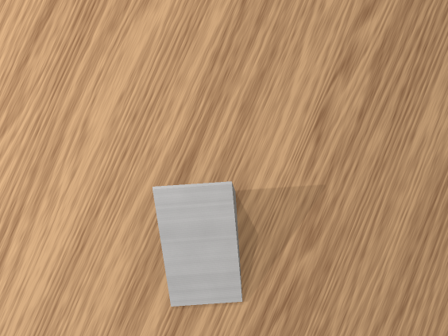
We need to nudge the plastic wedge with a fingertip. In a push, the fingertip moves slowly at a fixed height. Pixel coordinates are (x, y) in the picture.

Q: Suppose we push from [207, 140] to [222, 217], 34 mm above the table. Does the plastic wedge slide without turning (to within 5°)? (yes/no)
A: no
